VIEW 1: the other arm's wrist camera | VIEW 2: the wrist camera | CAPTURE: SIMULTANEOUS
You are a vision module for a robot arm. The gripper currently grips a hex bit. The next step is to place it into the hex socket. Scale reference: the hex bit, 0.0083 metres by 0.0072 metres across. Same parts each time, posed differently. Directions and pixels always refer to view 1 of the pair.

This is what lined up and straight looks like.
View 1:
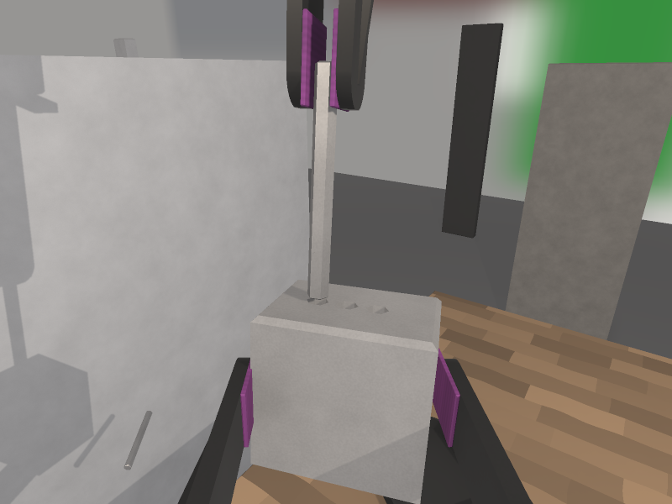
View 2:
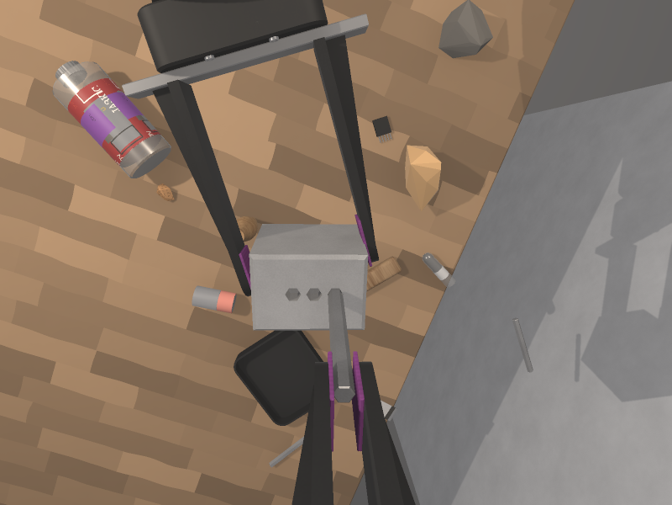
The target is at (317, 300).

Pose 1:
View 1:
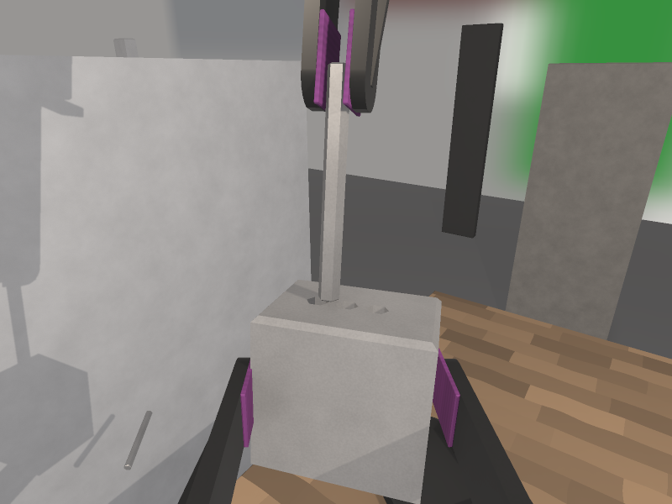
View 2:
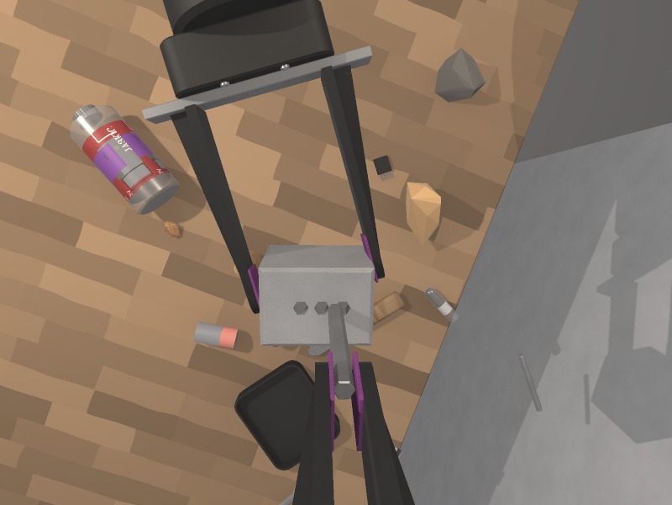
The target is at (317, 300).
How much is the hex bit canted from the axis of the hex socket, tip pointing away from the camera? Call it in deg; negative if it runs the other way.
0
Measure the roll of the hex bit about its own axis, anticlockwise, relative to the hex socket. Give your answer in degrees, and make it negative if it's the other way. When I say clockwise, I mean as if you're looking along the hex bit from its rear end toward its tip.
0
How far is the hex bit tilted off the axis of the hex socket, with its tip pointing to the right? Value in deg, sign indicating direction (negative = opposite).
0
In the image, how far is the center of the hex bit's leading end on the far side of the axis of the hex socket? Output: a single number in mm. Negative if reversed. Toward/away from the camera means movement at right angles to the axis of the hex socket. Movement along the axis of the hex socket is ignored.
-0.8
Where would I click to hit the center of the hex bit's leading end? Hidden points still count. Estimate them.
(328, 298)
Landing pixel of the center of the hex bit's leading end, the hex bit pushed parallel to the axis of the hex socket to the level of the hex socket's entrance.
(328, 302)
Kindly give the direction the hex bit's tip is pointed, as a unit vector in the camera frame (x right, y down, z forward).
[-0.05, 0.96, 0.26]
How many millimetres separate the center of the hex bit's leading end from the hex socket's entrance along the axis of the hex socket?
1.5 mm

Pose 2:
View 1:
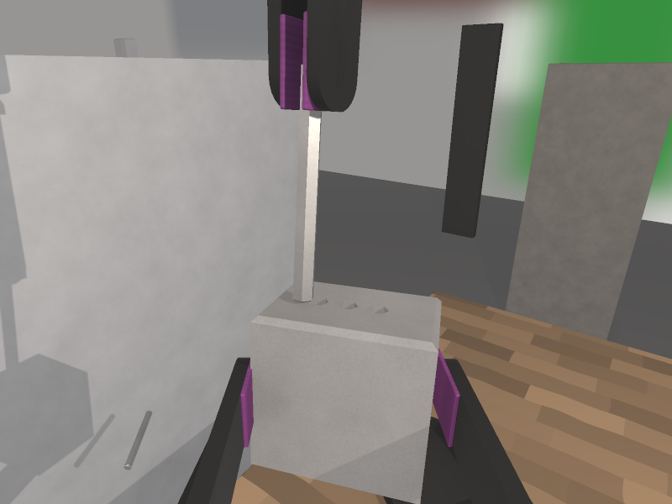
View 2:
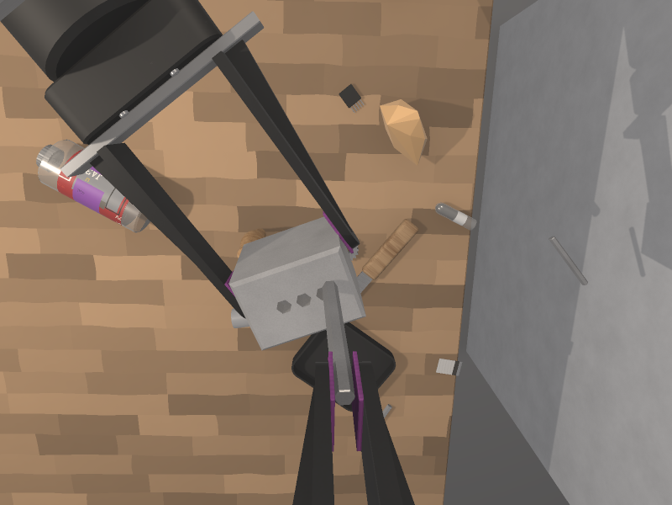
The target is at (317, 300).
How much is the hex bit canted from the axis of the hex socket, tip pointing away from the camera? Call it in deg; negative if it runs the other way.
-3
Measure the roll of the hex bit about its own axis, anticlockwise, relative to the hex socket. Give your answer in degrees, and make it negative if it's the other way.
-18
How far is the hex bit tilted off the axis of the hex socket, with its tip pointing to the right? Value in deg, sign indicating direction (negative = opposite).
-1
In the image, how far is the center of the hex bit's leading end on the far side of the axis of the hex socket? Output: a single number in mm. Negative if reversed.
-2.1
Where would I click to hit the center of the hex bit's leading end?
(303, 299)
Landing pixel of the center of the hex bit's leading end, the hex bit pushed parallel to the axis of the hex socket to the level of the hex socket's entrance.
(302, 302)
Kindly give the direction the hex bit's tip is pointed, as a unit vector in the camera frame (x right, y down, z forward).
[-0.06, 0.98, 0.21]
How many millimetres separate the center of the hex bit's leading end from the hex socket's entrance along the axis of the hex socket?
1.3 mm

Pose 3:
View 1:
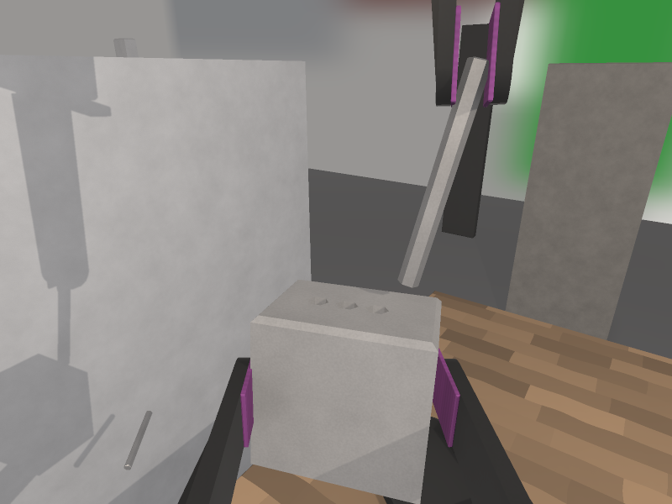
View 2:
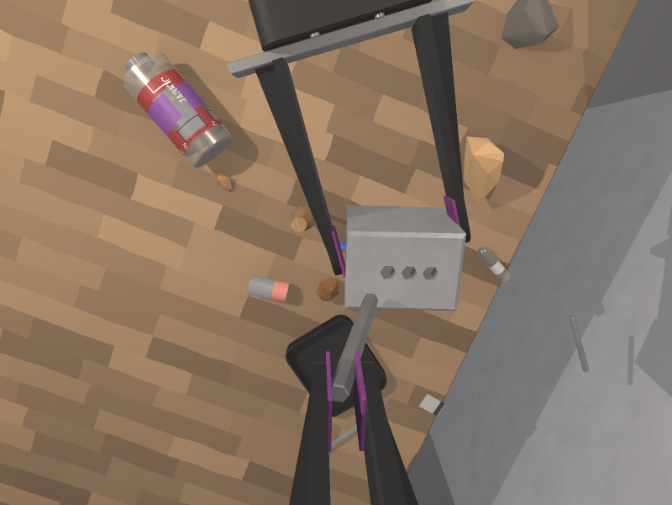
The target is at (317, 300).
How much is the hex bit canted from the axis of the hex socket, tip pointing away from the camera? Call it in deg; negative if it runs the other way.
3
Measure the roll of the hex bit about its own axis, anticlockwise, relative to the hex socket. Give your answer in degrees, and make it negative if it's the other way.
0
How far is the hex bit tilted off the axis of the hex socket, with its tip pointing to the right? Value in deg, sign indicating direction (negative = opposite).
-11
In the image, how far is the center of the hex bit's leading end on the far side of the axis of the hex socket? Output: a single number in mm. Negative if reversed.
7.3
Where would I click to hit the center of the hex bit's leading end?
(407, 284)
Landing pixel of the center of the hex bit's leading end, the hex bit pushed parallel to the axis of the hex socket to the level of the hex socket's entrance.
(405, 300)
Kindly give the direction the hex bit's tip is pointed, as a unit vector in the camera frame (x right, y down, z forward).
[-0.24, 0.92, 0.31]
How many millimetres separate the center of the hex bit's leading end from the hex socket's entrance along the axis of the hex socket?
6.8 mm

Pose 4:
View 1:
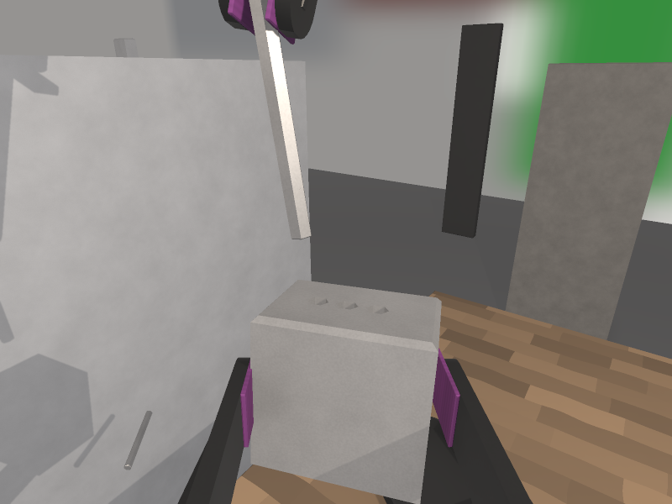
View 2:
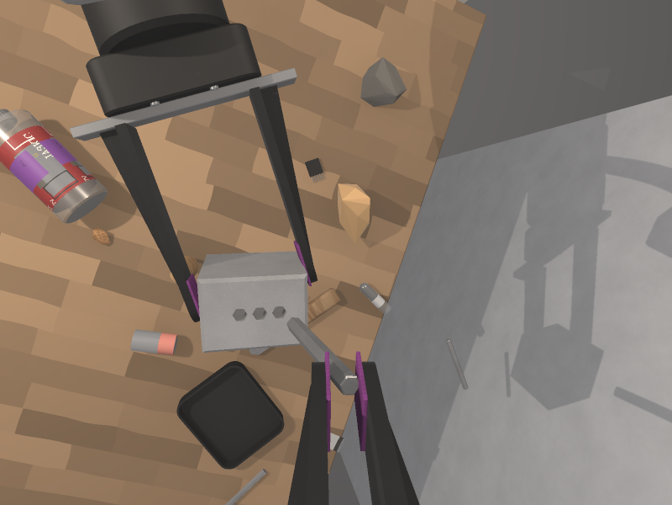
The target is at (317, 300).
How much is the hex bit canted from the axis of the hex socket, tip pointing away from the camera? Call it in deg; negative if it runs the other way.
3
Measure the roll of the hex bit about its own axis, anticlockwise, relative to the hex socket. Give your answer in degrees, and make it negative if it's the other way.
-12
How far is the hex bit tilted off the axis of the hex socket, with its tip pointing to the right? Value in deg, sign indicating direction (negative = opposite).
11
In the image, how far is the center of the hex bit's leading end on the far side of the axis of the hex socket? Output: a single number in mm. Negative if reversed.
-1.0
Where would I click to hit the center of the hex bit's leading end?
(301, 236)
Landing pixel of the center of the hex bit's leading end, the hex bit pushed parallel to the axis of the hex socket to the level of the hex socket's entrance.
(299, 301)
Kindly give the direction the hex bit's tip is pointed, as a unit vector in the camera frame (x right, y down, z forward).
[0.14, 0.94, 0.32]
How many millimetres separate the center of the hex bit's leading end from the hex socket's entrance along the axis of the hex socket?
25.1 mm
